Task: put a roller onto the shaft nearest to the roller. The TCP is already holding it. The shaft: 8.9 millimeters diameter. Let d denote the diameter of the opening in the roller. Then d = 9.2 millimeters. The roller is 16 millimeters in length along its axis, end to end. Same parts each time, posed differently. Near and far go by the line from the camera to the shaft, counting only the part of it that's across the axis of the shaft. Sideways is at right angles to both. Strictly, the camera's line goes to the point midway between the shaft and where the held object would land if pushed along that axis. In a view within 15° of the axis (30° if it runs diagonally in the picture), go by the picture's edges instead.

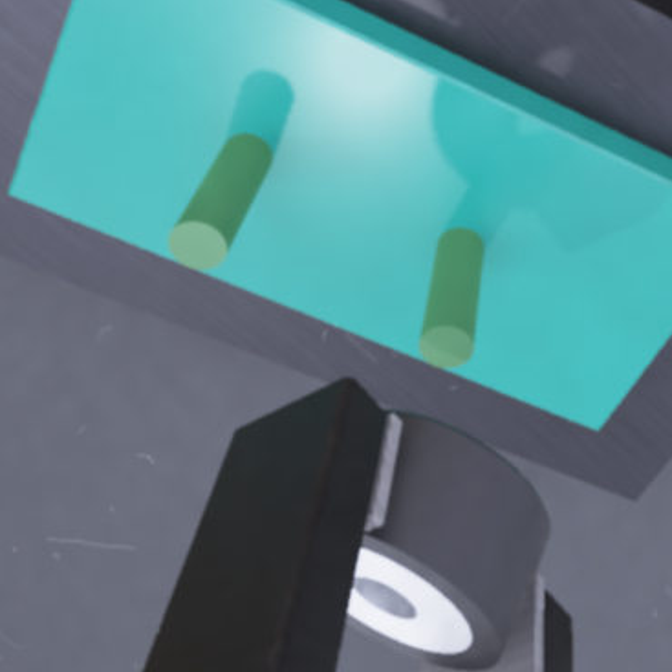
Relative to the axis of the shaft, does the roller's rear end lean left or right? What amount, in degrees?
Left, 20 degrees
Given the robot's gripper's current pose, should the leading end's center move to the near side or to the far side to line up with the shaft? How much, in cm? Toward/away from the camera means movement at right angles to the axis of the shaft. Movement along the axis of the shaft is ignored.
Far side, 0.20 cm
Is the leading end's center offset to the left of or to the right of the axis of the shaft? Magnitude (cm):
Right, 0.24 cm
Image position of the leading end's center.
(444, 482)

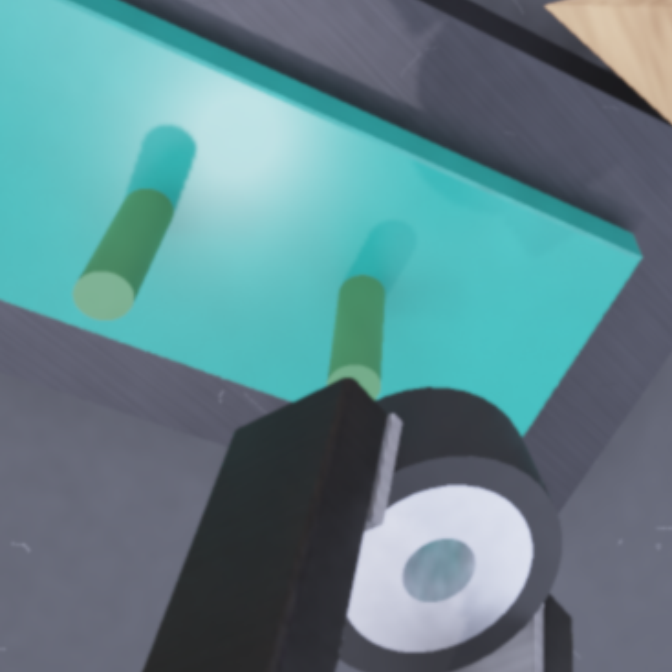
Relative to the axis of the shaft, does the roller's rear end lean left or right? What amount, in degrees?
Right, 9 degrees
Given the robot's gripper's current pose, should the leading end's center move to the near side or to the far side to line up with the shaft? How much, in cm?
Far side, 0.71 cm
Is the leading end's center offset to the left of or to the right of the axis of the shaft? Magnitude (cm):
Right, 0.99 cm
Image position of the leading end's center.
(415, 486)

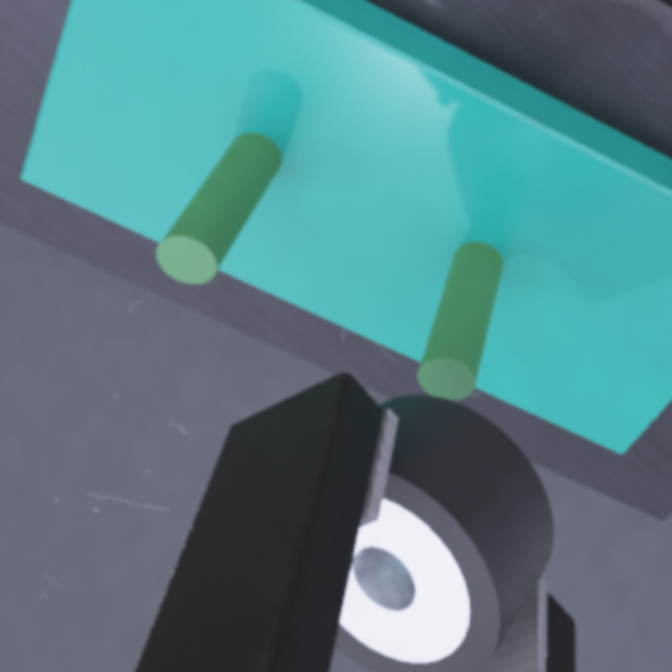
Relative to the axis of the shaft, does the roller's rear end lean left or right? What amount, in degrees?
Left, 20 degrees
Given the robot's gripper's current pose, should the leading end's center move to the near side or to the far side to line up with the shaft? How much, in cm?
Near side, 0.21 cm
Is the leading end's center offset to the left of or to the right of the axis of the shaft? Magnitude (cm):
Right, 0.46 cm
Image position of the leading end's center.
(450, 495)

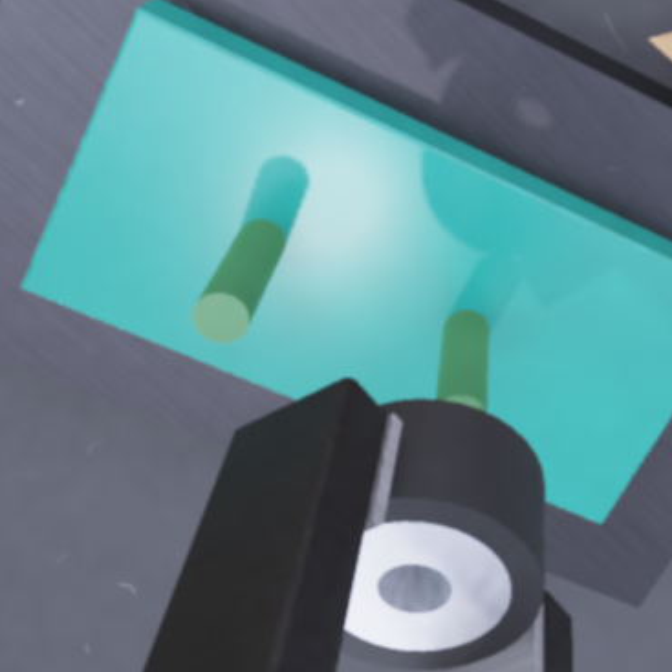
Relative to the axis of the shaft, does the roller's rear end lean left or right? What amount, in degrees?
Left, 2 degrees
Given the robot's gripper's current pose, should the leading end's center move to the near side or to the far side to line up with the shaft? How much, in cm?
Far side, 0.88 cm
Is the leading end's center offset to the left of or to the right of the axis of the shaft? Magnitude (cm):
Left, 0.37 cm
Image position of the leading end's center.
(429, 481)

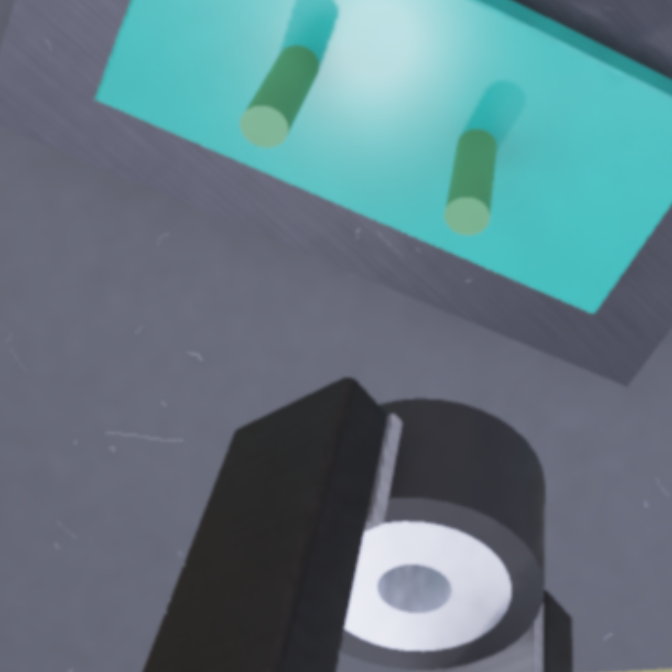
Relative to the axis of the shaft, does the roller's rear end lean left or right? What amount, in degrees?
0 degrees
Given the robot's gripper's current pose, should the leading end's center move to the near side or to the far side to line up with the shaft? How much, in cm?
0.00 cm
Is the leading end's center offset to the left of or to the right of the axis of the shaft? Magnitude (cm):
0.00 cm
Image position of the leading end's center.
(429, 481)

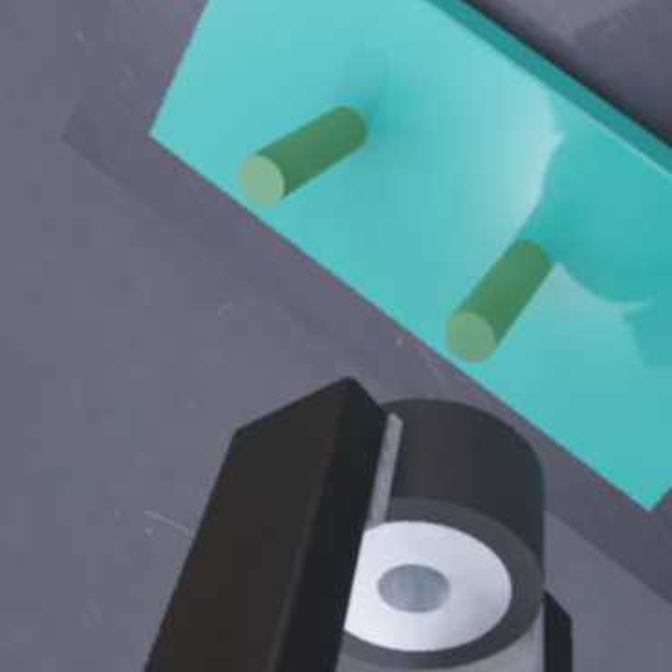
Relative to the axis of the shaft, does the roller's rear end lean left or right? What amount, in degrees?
Right, 21 degrees
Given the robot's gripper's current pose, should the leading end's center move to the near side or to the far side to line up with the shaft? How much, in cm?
Near side, 0.53 cm
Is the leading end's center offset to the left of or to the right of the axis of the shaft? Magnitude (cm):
Right, 0.76 cm
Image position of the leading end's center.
(429, 481)
